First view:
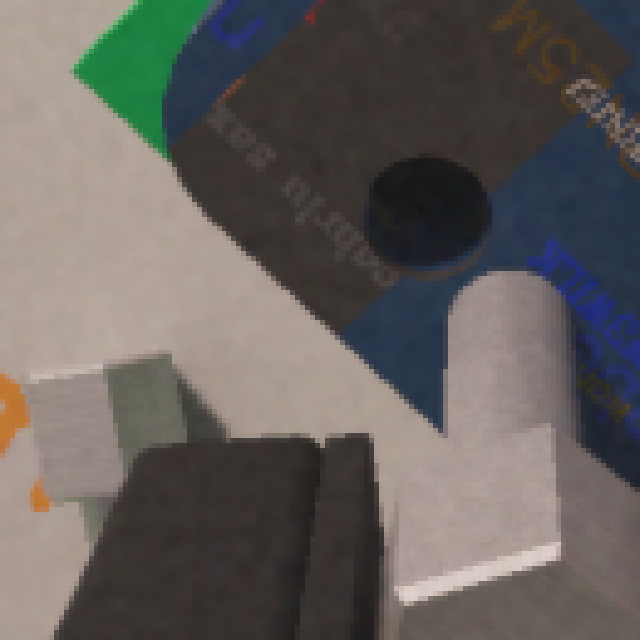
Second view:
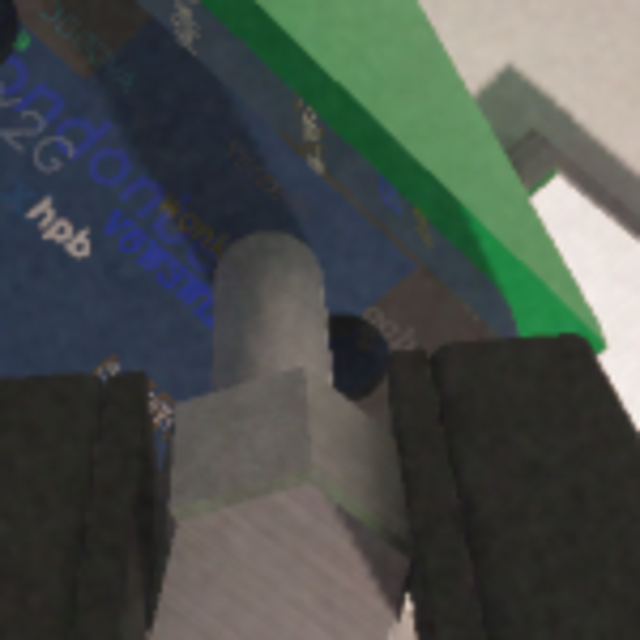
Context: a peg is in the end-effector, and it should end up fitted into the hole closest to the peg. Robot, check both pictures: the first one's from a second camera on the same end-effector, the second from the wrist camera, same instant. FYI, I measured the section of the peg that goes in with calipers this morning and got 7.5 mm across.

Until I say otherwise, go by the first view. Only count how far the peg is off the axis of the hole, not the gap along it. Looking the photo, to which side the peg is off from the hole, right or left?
Right

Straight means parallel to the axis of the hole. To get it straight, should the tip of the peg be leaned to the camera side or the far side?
Lean it 4° to the far side.

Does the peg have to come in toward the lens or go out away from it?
in
